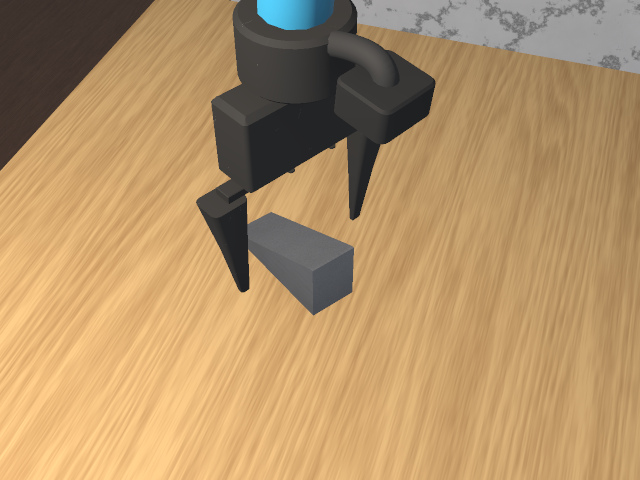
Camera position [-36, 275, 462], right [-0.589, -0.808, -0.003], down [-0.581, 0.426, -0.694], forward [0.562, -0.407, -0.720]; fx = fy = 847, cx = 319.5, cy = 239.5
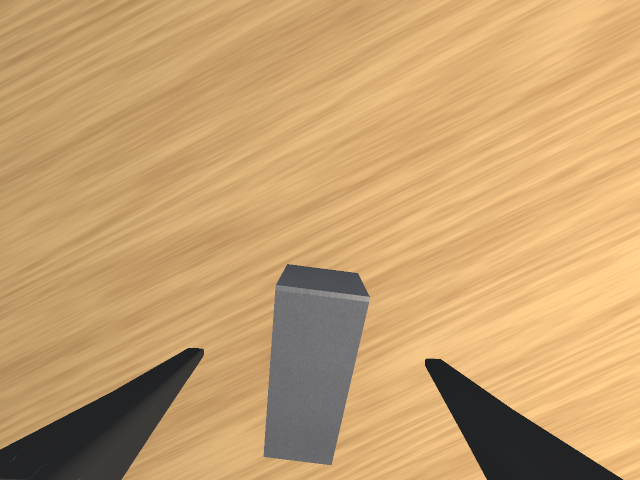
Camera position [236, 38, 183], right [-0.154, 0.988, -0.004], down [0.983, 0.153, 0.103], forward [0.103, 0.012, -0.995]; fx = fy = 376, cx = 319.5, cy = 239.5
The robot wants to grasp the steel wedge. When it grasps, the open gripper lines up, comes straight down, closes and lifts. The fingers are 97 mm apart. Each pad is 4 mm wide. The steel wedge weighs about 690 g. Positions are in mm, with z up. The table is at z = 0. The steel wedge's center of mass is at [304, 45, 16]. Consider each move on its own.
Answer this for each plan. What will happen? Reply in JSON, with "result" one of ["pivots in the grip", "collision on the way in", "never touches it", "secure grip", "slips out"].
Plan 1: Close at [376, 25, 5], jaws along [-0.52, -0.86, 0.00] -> {"result": "never touches it"}
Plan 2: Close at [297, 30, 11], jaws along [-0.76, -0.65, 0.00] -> {"result": "collision on the way in"}
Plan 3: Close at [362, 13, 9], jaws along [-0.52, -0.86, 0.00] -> {"result": "never touches it"}
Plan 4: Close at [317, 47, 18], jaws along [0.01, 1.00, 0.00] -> {"result": "secure grip"}
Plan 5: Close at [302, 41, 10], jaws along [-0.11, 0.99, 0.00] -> {"result": "secure grip"}
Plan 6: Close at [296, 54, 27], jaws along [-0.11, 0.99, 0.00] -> {"result": "secure grip"}
